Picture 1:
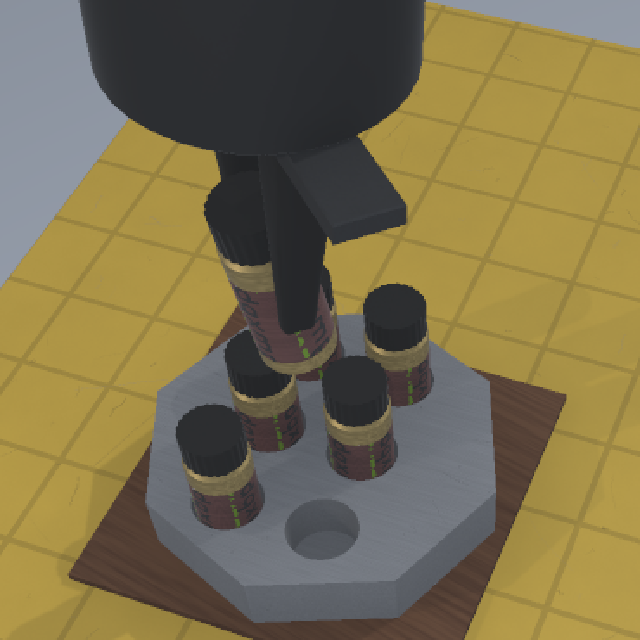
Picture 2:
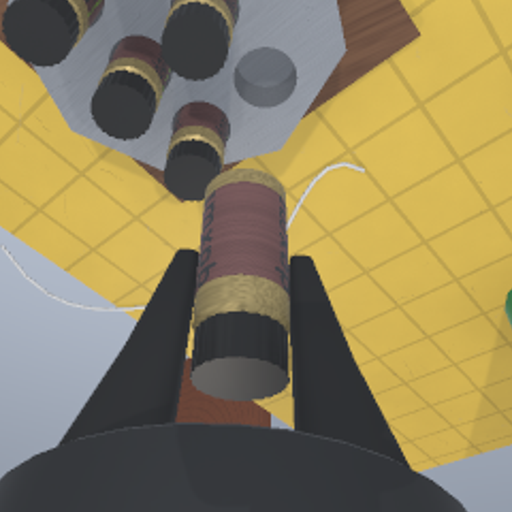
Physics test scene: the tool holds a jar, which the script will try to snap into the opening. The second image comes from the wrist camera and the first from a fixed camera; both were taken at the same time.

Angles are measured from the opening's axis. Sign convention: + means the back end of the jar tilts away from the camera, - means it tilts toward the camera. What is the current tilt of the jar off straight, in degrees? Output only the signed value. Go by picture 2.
+8
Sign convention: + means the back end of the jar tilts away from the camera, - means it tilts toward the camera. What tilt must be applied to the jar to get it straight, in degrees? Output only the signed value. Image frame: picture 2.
-8
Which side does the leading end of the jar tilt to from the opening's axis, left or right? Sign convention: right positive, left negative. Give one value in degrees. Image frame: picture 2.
-1
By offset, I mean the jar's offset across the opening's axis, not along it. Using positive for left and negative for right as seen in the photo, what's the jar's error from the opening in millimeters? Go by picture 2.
+5.4 mm
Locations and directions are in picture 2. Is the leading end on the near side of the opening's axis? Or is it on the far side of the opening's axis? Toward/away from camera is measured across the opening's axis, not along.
Near side
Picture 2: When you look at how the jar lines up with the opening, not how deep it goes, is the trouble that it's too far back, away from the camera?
No
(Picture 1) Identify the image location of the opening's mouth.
(322, 528)
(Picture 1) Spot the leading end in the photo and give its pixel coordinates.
(299, 345)
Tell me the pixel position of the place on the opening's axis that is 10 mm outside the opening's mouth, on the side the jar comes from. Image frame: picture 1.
(319, 513)
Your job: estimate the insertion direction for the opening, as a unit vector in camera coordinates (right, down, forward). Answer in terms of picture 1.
[0.00, 0.52, 0.85]
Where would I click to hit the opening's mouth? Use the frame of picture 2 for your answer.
(265, 78)
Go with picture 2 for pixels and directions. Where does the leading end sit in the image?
(245, 194)
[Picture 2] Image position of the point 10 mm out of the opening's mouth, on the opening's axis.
(265, 89)
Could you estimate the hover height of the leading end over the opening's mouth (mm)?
90.8
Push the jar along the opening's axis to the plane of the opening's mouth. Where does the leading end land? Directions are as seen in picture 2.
(253, 69)
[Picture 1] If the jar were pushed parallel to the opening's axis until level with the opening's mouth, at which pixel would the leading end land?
(325, 514)
